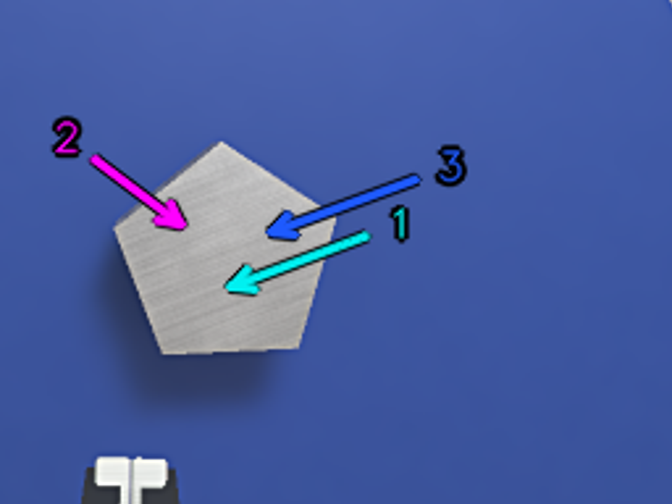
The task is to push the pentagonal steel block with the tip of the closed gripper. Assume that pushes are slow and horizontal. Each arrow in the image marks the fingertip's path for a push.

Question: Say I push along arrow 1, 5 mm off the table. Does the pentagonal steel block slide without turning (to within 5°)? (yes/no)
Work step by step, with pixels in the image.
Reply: The push goes from [365, 236] to [231, 286].
In the image, it goes mostly left.
The center of mass is at [221, 252]. Projected to the push's height, it's at [217, 248].
The push's line passes below the center of mass.
Pushing left, below the center of mass, turns it clockwise.
Answer: no
